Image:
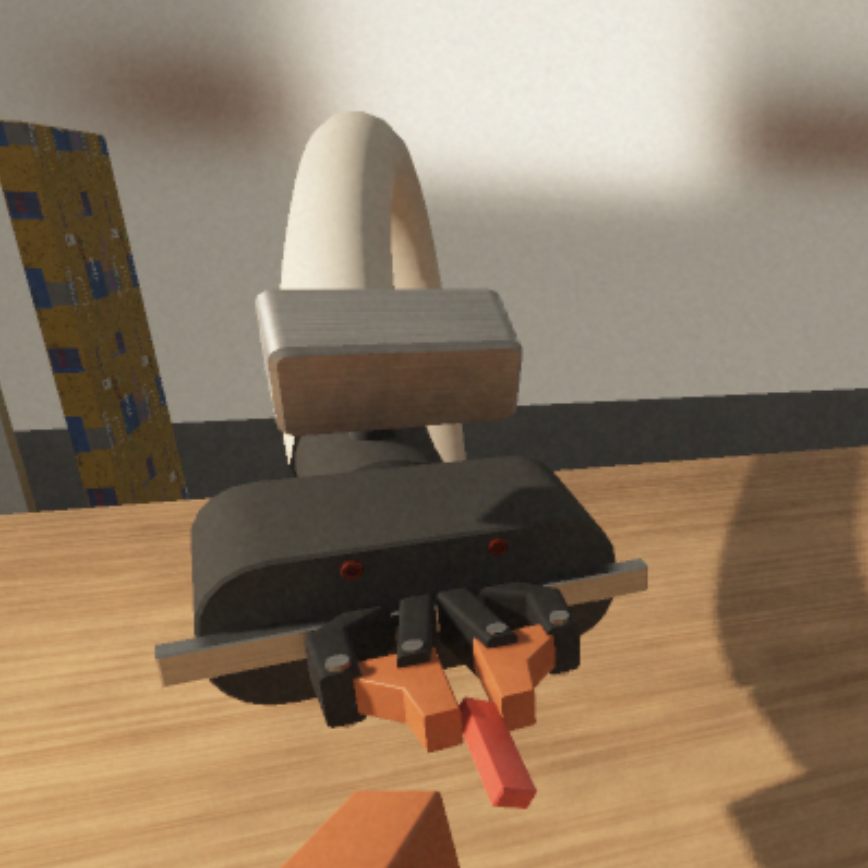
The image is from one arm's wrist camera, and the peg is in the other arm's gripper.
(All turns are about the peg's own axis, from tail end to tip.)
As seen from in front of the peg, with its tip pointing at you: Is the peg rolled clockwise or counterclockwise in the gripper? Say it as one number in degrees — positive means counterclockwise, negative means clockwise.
-29

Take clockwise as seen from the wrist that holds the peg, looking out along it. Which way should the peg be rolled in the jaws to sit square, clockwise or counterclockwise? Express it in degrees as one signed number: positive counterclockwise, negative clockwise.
-29

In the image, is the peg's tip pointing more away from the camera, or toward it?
toward
